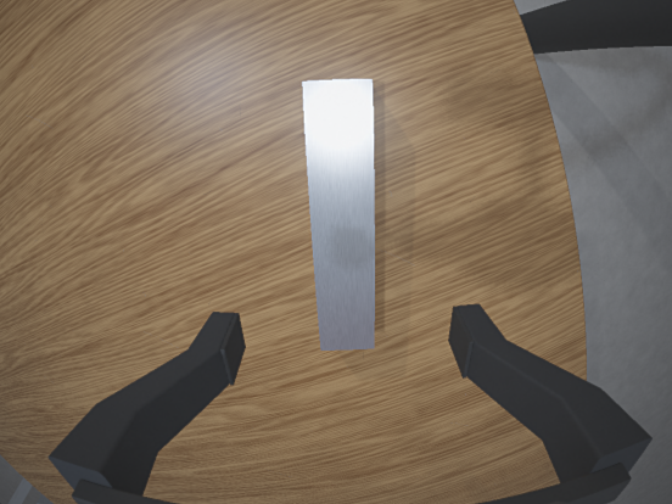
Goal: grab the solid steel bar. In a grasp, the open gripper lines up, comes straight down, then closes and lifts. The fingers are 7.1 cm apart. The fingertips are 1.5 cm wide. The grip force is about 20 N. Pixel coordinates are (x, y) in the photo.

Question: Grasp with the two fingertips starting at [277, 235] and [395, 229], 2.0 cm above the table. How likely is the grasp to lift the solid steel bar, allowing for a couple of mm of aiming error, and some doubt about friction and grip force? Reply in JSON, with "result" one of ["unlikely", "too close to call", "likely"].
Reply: {"result": "too close to call"}
